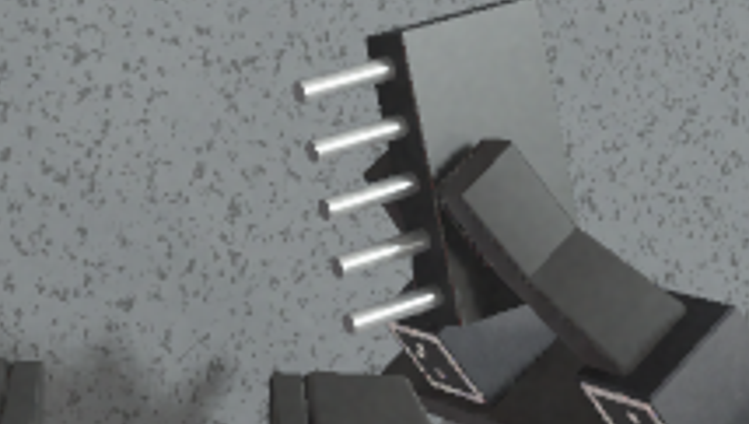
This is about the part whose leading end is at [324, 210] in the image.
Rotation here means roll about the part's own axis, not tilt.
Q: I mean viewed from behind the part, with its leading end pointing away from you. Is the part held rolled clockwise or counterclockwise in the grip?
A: Clockwise

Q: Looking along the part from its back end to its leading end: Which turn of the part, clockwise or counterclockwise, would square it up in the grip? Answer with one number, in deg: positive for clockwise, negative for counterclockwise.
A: -7

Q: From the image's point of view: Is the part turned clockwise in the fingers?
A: No
